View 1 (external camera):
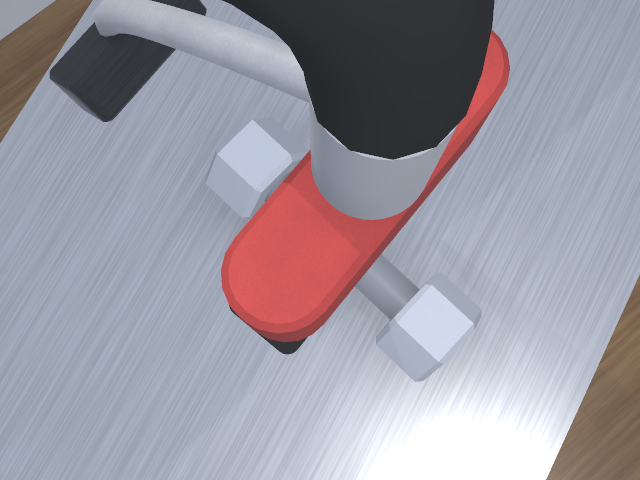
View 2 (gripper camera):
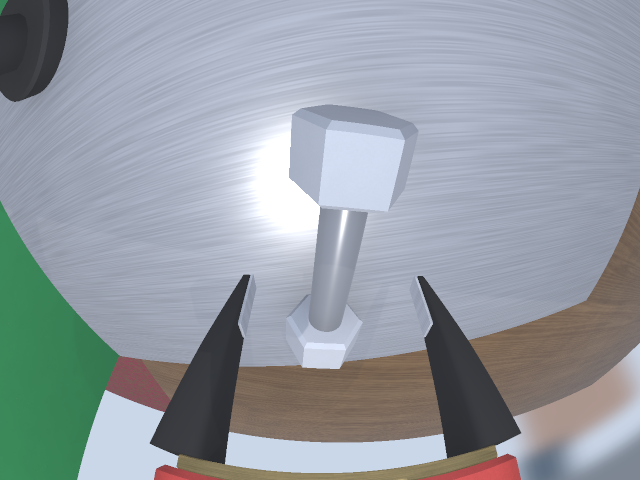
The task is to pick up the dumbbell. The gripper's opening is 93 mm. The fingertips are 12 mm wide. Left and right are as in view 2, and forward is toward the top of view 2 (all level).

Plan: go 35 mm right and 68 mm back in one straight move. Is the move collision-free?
No
